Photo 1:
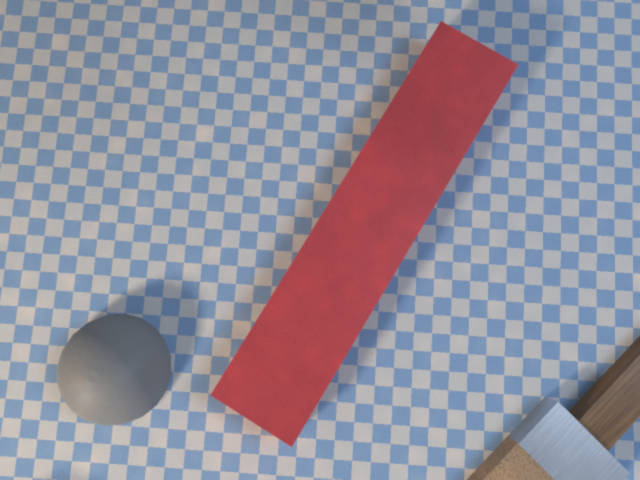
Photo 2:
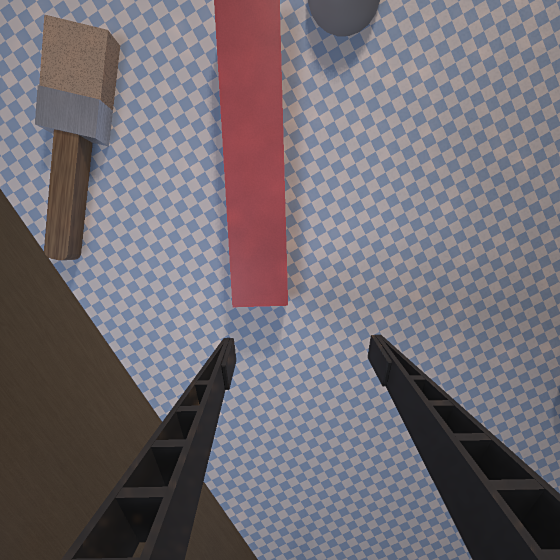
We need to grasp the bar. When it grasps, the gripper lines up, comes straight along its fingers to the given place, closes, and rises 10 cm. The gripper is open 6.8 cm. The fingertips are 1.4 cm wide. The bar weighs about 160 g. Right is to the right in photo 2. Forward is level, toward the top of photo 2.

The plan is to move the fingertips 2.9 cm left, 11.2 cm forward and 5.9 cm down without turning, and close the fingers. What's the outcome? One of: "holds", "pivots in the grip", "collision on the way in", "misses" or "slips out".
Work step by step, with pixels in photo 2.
Open fingertips: [206, 161] and [303, 159]
Their height above the table: 1.8 cm
Way in: clear.
The fingers overlap it by 0.5 cm from their tips.
Width at the pads: 4.1 cm
Once gripped, the pads press on it head-on.
Weight: about 160 g
Center of mass: [255, 169]
The pads can hold that.
Answer: holds

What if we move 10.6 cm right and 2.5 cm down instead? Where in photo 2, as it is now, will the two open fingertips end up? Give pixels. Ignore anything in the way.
[413, 331] and [522, 329]

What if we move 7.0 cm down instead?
[252, 312] and [335, 310]
